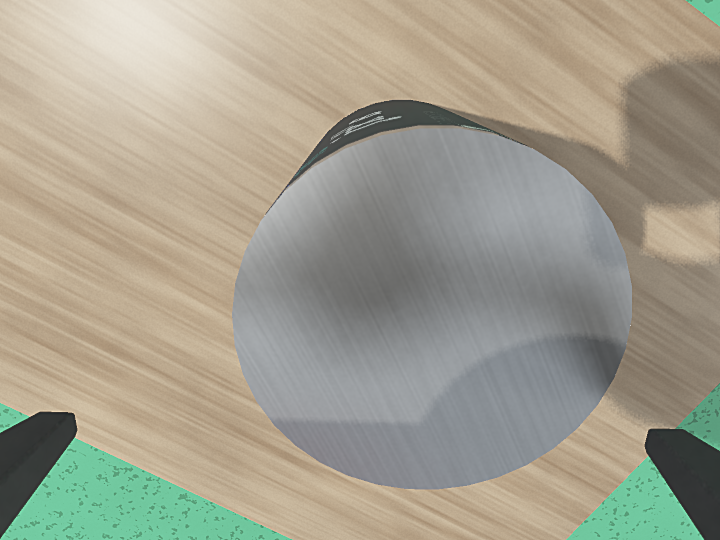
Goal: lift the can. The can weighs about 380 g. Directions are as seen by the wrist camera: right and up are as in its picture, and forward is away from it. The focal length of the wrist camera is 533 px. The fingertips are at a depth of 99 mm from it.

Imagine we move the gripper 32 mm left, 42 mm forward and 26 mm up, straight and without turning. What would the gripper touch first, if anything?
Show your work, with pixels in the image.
Path of the gripper's tip: (360, 430) to (240, 286)
Height above the table: 117 mm to 69 mm
After 12 mm, a finger hits the can at (600, 396).
Answer: The can

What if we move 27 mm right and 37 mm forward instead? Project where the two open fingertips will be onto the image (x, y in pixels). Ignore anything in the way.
(258, 381) and (675, 392)

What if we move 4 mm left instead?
(54, 422) and (624, 438)

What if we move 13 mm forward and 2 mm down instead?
(110, 411) and (611, 425)
